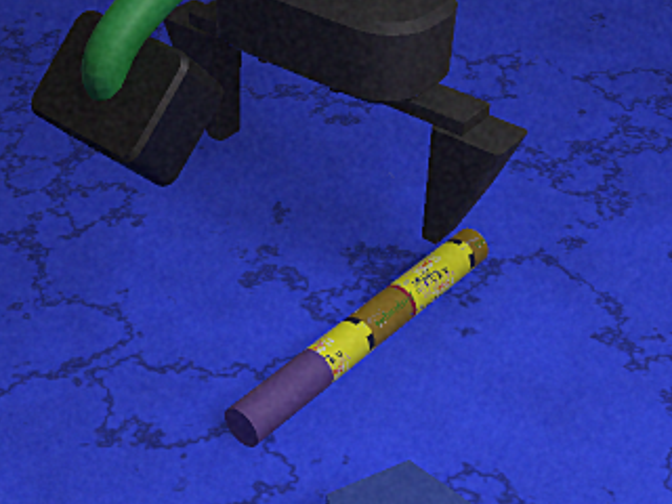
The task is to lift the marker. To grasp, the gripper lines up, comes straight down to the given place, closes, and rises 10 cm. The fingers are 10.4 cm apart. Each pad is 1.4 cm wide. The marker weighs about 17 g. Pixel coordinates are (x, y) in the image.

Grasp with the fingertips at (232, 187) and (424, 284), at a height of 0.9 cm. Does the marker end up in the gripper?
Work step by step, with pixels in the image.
Way in: a finger hits the marker at (432, 266).
Answer: No
